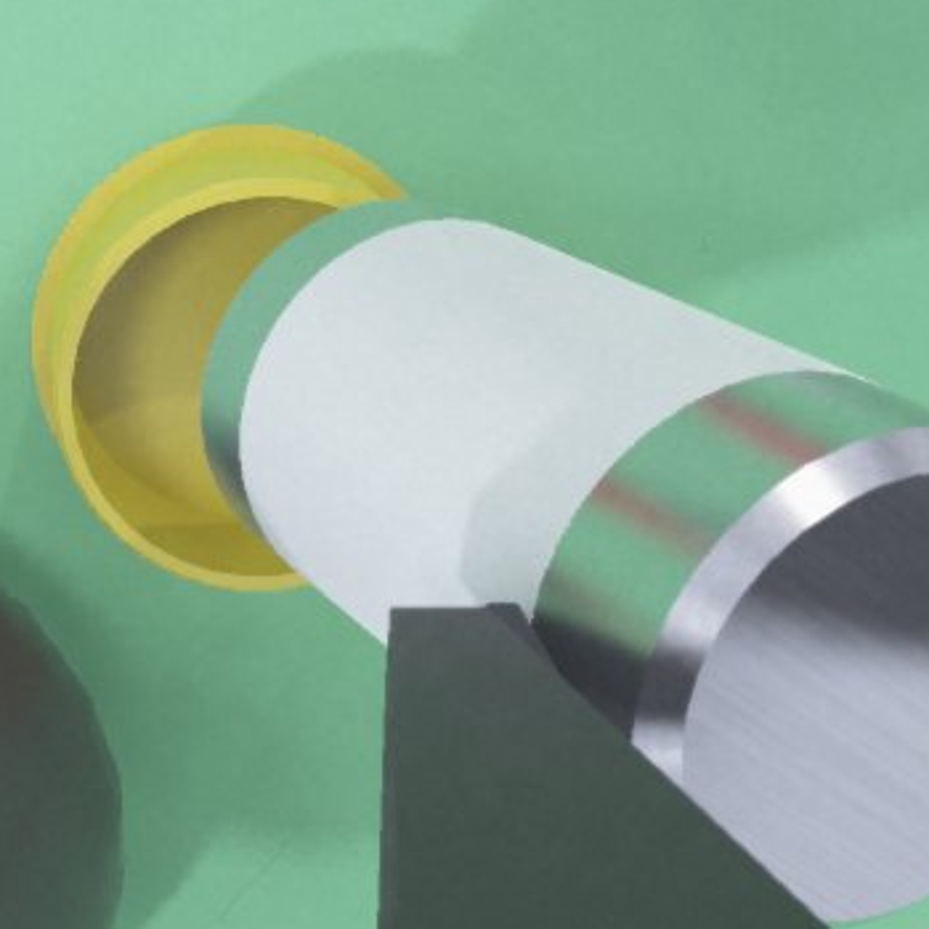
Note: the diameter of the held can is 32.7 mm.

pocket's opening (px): [265, 392]
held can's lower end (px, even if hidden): [367, 383]
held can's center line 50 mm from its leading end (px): [691, 580]
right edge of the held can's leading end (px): [515, 369]
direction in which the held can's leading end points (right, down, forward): [-0.30, -0.37, 0.88]

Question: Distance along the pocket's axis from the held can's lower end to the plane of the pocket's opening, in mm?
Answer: Unclear when looking along the axis: probably 1 to 23 mm. A side view would settle it.
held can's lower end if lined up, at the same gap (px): [280, 427]
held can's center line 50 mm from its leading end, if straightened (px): [477, 557]
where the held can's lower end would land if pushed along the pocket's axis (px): [347, 350]

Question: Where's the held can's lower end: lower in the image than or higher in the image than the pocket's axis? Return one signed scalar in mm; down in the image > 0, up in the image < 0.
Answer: -3.9

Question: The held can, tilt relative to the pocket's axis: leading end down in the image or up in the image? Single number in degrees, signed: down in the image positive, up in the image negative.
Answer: -3

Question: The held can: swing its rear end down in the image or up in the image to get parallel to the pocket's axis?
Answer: up

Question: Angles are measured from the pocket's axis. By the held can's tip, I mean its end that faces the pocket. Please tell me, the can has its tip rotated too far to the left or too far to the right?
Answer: Too far to the left.

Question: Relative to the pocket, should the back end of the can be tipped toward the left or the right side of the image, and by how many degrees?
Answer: Toward the left side, 17 degrees

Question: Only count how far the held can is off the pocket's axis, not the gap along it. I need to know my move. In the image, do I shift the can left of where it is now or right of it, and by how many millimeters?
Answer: Left of it, 7.4 mm
